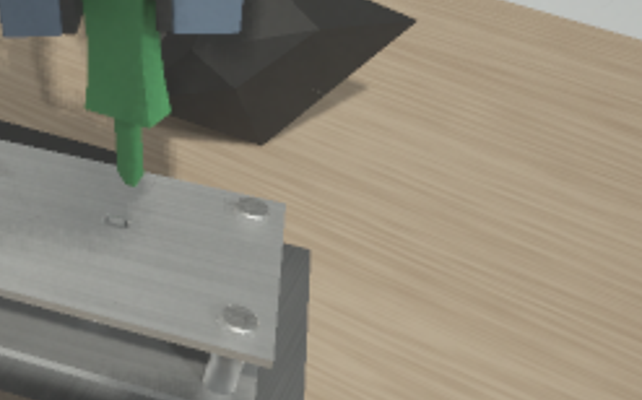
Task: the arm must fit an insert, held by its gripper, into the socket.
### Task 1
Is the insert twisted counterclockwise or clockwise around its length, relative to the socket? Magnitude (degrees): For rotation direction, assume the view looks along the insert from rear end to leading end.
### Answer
Hard to tell from this view: somewhere between 52 deg clockwise and 7 deg clockwise. A closer look or another angle would help.
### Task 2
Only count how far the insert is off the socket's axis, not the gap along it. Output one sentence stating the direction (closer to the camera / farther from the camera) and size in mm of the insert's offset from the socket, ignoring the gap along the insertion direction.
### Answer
The insert is 16.1 mm closer to the camera.
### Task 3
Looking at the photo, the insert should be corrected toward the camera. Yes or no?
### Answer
No
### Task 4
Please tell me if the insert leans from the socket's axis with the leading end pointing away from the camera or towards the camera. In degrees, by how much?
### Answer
0 deg
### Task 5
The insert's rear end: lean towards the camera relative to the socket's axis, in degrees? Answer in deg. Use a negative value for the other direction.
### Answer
0
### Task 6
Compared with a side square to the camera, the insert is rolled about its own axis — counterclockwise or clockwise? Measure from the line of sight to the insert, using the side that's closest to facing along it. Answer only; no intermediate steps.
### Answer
clockwise
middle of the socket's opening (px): [116, 221]
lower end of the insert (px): [131, 183]
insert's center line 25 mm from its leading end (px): [122, 32]
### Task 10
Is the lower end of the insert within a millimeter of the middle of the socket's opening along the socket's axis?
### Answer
no
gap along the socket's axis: 20.1 mm
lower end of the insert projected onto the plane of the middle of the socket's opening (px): [110, 284]
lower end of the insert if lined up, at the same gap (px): [136, 124]
